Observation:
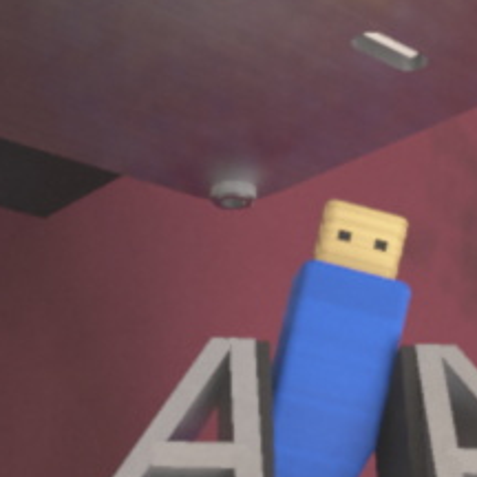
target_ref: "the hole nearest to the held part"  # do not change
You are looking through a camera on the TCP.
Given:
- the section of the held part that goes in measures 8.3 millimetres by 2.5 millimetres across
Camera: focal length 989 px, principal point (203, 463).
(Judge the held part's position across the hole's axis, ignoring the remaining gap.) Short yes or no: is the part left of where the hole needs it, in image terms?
Yes
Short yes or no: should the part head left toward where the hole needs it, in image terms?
No
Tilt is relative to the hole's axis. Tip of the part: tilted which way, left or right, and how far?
13° to the right
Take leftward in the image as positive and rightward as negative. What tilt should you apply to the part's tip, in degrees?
13°
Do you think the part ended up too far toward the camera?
No
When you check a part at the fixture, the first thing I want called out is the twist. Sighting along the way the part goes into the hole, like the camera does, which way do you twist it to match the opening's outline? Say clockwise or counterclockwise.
clockwise
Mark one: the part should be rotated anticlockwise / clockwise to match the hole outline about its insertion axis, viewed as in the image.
clockwise
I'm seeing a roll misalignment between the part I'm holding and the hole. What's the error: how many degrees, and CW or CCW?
34° CCW
